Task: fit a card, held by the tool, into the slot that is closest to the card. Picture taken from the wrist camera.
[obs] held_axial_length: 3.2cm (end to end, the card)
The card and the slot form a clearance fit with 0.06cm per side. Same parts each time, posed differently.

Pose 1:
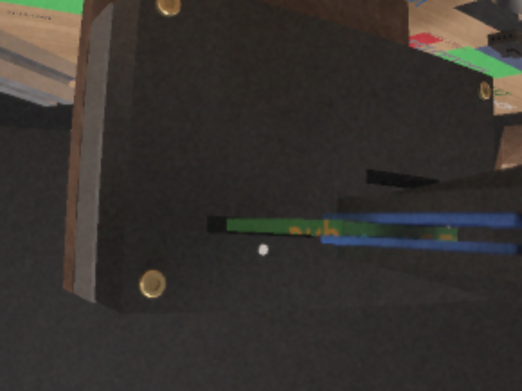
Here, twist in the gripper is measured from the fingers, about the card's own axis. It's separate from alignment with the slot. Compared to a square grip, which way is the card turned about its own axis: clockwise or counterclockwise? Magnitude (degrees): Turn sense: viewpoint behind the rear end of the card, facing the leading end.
0 degrees
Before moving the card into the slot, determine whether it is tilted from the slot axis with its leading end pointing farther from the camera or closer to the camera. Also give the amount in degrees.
0 degrees
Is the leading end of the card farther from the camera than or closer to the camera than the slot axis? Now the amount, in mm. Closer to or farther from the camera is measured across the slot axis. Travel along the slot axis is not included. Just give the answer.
closer, 0.4 mm
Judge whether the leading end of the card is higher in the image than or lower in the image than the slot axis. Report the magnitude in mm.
0.0 mm
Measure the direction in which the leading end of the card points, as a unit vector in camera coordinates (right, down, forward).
[-0.44, -0.02, 0.90]

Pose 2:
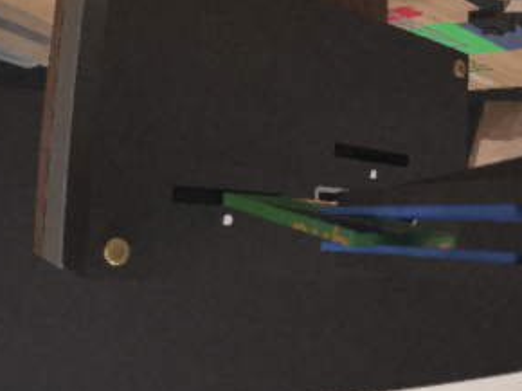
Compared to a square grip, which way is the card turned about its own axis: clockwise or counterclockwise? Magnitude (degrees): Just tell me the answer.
counterclockwise, 1 degree
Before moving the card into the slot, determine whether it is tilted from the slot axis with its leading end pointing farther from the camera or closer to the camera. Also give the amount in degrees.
closer, 3 degrees
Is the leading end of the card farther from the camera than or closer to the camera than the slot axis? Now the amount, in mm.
farther, 2.9 mm
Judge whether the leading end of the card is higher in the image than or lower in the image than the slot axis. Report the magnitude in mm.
lower, 0.1 mm
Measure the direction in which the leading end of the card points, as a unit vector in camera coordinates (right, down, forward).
[-0.51, -0.21, 0.84]

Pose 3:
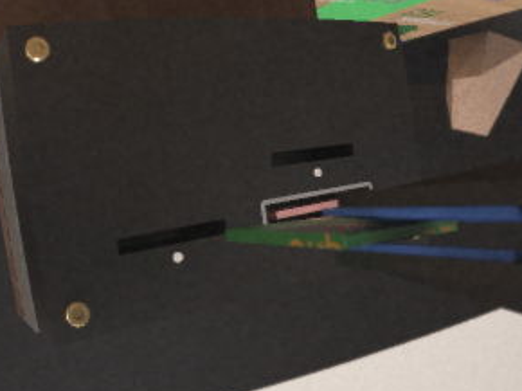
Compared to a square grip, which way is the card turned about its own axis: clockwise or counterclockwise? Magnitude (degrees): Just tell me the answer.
counterclockwise, 9 degrees
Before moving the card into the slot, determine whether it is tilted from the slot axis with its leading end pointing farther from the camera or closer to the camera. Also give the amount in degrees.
0 degrees
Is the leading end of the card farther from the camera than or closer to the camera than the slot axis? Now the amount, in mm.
farther, 12.5 mm
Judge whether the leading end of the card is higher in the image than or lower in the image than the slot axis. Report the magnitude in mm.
higher, 2.6 mm
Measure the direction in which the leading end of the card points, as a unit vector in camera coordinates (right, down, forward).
[-0.45, -0.01, 0.89]

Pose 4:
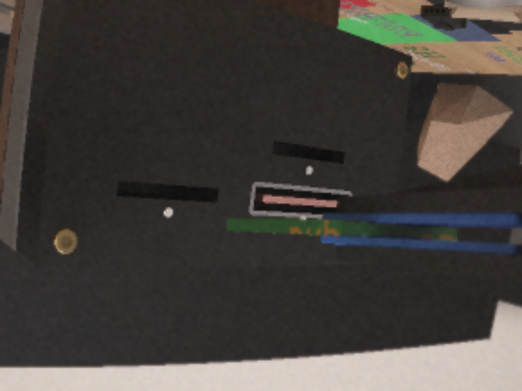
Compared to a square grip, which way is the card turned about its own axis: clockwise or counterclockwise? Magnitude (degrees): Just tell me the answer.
0 degrees
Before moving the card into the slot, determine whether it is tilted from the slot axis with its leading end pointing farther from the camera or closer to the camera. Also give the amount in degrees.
farther, 8 degrees
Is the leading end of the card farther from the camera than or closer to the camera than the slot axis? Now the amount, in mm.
farther, 9.0 mm
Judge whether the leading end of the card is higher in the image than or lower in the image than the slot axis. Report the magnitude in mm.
lower, 1.0 mm
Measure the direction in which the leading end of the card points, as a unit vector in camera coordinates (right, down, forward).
[-0.44, -0.02, 0.90]

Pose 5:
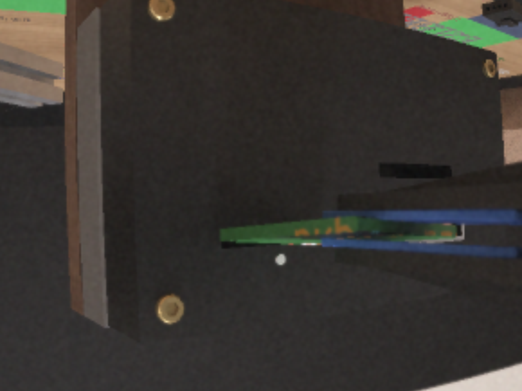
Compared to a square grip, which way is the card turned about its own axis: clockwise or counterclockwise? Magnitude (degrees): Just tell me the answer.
0 degrees
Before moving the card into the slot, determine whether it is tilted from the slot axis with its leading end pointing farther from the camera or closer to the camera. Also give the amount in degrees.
closer, 5 degrees
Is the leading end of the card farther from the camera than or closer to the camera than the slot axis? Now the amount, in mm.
closer, 2.1 mm
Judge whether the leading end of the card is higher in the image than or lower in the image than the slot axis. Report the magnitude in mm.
lower, 0.4 mm
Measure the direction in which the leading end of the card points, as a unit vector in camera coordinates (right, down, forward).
[-0.54, 0.06, 0.84]

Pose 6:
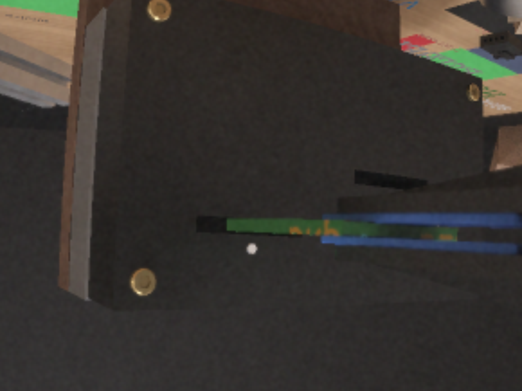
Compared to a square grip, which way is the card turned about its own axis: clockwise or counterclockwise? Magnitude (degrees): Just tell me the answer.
0 degrees
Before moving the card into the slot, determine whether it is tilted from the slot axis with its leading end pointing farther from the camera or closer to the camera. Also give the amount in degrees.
0 degrees
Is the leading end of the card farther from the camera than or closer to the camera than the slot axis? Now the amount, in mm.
0.0 mm
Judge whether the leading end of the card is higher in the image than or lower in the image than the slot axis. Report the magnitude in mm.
0.0 mm
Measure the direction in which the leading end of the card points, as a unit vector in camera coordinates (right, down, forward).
[-0.44, -0.02, 0.90]

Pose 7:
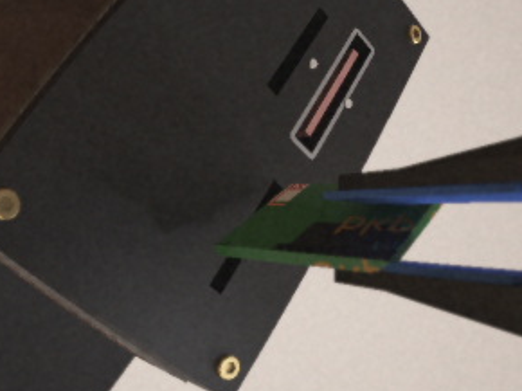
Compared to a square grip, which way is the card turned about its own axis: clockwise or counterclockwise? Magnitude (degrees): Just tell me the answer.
counterclockwise, 30 degrees
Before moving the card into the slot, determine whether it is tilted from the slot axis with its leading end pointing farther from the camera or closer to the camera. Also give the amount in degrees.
closer, 15 degrees
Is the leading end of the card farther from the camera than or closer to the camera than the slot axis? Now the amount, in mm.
closer, 3.5 mm
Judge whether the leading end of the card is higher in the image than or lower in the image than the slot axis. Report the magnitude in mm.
higher, 3.6 mm
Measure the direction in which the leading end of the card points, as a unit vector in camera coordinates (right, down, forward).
[-0.71, -0.05, 0.70]
